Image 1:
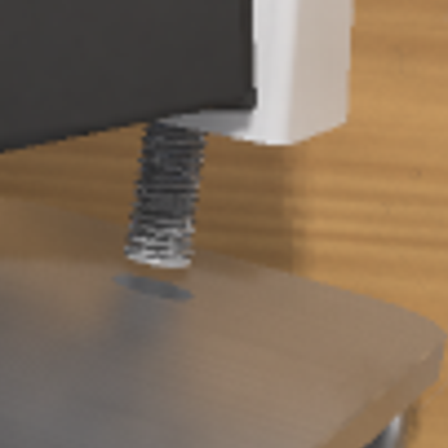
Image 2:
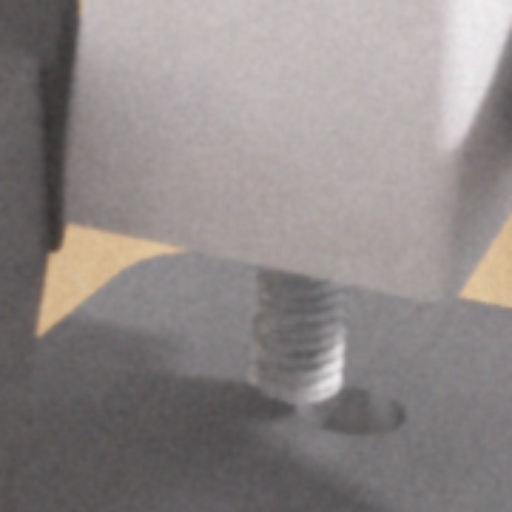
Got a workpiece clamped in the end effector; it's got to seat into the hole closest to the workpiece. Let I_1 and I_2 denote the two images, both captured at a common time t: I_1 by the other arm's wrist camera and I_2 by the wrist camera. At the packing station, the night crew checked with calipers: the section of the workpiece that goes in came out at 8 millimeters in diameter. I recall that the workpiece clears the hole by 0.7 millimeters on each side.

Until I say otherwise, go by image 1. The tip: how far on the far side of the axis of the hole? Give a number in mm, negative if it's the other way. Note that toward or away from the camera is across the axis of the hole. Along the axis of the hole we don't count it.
5

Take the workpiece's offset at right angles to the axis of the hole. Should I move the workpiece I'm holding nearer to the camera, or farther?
I should move it nearer.

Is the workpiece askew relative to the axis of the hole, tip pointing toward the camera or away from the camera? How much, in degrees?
0 degrees
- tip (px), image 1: (156, 259)
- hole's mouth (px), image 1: (153, 287)
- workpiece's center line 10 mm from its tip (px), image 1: (169, 174)
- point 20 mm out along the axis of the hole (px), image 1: (189, 116)
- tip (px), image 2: (295, 381)
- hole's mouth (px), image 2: (351, 410)
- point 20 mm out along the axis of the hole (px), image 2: (372, 188)
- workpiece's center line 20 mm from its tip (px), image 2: (312, 163)
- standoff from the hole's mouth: 2 mm
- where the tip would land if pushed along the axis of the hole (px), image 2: (292, 406)
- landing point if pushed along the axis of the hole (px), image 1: (152, 278)
